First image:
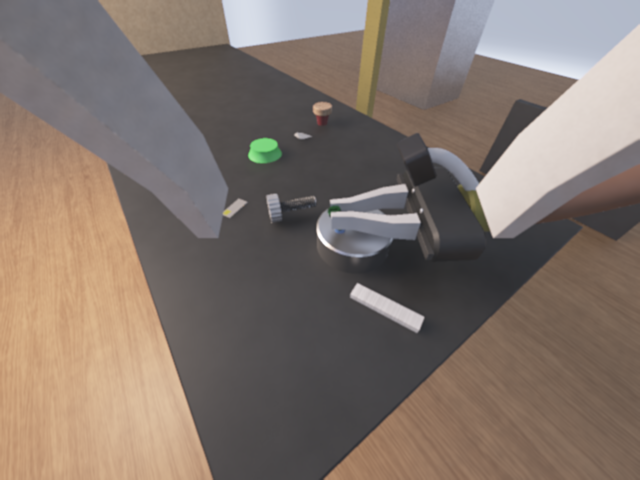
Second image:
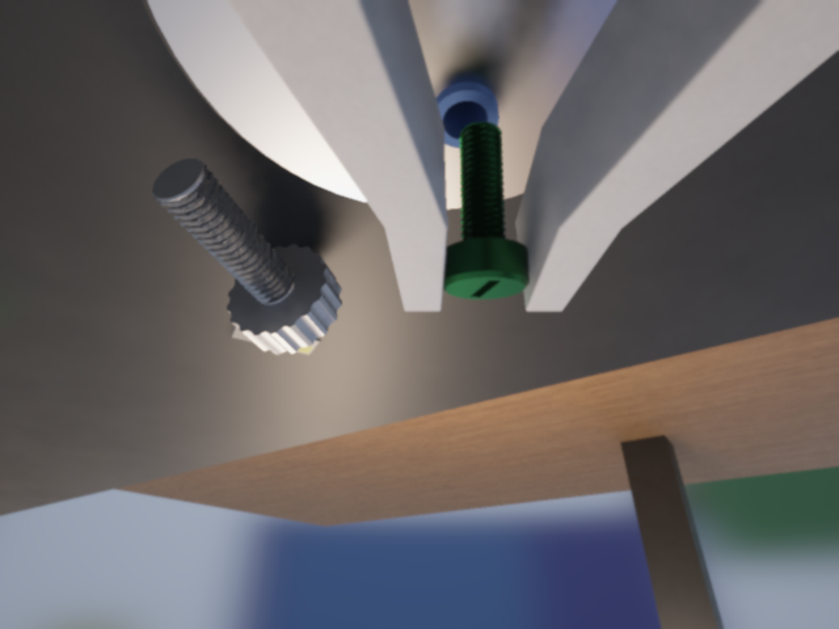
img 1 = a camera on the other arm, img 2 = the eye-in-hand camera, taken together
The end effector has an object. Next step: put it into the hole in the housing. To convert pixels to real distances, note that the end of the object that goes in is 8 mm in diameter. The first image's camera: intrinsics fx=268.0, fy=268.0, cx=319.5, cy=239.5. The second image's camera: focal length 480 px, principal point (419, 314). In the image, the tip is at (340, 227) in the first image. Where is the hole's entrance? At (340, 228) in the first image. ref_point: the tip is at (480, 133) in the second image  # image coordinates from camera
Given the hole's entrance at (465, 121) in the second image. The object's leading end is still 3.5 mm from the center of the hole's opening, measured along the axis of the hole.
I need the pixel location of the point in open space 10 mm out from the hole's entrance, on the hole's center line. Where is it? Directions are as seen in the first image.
(340, 222)
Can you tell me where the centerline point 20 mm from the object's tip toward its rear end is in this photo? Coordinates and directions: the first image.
(336, 216)
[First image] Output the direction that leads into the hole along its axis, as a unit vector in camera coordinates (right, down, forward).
[-0.01, 0.68, 0.74]
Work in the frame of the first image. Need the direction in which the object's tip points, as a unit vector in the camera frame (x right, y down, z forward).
[0.30, 0.64, 0.70]
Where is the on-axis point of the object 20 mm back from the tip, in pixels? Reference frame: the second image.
(483, 233)
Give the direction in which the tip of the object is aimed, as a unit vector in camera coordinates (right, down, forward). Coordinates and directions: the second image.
[0.01, -0.97, 0.23]
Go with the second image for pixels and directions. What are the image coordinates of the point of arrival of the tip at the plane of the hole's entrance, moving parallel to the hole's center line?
(479, 121)
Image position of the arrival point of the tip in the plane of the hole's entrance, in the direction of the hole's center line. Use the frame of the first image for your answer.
(340, 229)
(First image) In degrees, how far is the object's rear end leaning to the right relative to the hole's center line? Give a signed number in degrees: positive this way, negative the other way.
-18
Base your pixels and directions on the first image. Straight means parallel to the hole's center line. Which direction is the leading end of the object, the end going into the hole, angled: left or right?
right
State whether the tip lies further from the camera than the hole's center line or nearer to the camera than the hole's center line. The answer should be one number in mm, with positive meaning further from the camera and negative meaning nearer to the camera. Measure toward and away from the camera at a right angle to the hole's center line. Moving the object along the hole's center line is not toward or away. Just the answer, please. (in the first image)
-2.7
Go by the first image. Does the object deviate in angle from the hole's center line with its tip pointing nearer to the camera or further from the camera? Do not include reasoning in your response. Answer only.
Further
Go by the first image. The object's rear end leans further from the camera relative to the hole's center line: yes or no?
No
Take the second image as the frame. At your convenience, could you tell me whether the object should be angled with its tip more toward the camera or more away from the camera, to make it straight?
Away
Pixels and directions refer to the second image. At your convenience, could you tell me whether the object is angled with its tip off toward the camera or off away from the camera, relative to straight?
Toward
